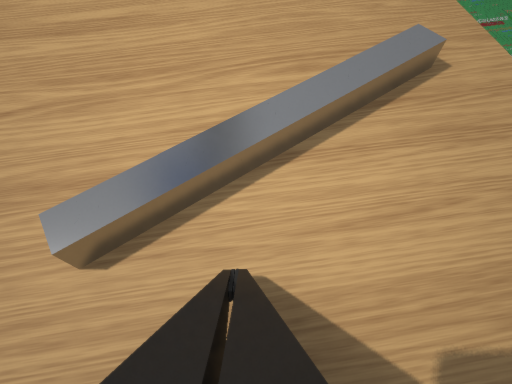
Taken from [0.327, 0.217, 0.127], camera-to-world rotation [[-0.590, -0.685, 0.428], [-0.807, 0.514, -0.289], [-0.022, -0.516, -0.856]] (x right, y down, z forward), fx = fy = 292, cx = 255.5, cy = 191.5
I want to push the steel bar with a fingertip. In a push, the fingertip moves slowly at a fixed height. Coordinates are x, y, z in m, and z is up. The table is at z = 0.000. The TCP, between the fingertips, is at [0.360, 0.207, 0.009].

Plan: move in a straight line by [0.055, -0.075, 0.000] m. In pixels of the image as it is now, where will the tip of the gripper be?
[290, 115]

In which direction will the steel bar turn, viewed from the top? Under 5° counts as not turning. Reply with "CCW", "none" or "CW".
none
